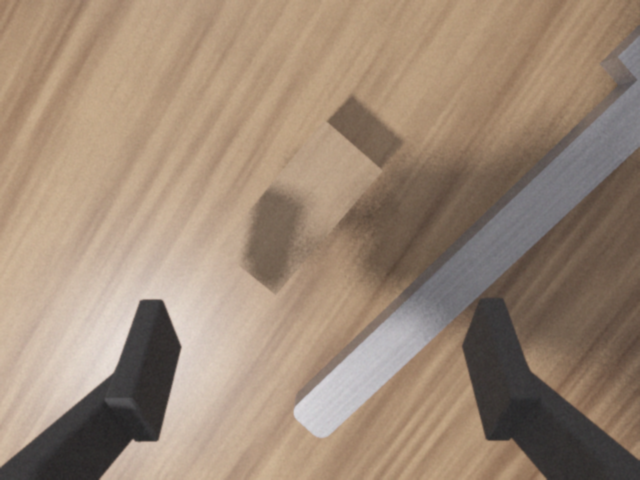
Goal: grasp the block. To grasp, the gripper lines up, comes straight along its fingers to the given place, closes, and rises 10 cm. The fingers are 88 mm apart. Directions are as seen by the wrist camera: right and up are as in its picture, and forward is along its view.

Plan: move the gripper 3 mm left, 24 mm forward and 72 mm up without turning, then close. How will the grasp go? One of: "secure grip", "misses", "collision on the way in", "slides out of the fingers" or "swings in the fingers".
misses
